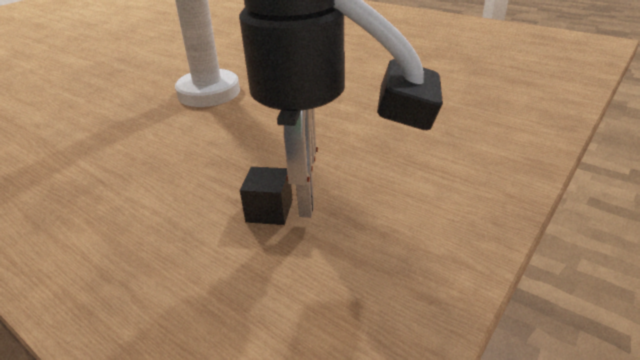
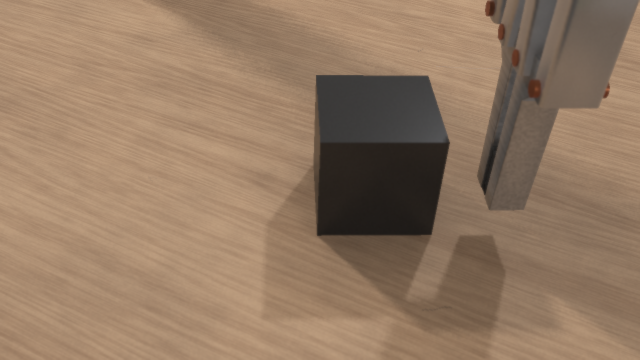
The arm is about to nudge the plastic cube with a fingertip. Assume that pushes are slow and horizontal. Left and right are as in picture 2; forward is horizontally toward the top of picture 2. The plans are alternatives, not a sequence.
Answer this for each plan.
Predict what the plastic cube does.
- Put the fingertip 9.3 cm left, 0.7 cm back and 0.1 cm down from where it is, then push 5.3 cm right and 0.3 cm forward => It slides, and turns counterclockwise by about 25° (seen from above).
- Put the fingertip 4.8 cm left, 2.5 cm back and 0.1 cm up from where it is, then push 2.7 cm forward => It slides, and turns clockwise by about 10° (seen from above).
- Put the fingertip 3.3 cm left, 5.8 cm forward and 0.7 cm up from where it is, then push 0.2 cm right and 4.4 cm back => It slides, and turns clockwise by about 20° (seen from above).
